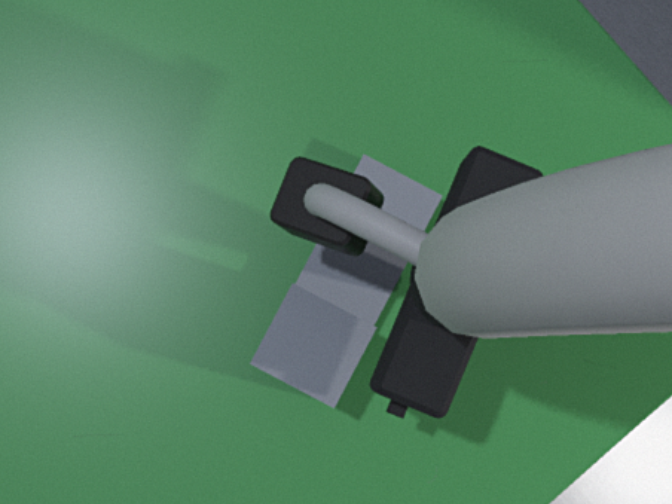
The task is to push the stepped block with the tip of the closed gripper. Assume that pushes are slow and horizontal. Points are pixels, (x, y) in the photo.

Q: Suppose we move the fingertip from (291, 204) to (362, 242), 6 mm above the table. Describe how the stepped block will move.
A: It slides, and turns clockwise by about 20° (seen from above).
